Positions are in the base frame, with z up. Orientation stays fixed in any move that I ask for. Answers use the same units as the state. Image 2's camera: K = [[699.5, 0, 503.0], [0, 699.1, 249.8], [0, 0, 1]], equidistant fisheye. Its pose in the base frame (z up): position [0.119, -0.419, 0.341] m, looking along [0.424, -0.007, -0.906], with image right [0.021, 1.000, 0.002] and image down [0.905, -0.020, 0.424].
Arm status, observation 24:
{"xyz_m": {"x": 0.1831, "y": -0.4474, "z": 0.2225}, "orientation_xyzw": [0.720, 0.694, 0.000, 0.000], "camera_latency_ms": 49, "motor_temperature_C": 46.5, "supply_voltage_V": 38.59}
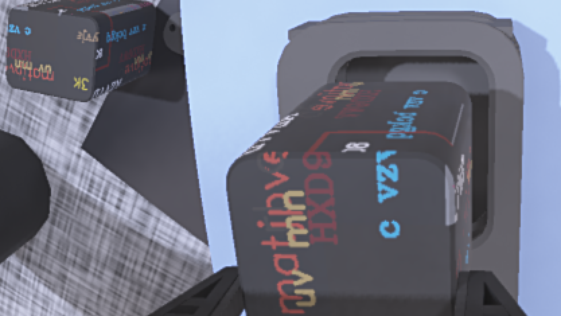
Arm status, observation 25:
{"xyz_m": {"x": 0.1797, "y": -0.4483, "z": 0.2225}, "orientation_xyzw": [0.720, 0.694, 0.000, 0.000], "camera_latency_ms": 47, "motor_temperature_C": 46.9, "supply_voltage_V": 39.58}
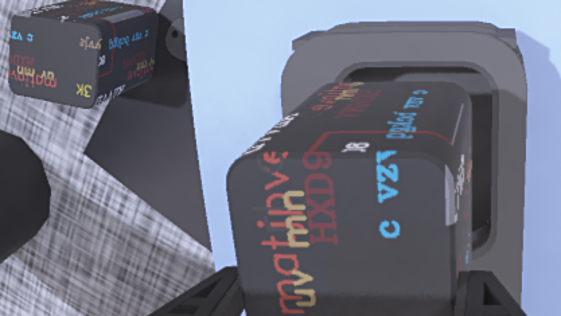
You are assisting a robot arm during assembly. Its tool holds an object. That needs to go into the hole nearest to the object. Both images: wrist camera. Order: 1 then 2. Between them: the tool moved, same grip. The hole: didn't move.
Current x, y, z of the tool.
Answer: {"x": 0.1797, "y": -0.4483, "z": 0.2225}

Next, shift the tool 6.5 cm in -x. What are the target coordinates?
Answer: {"x": 0.1147, "y": -0.4483, "z": 0.2225}
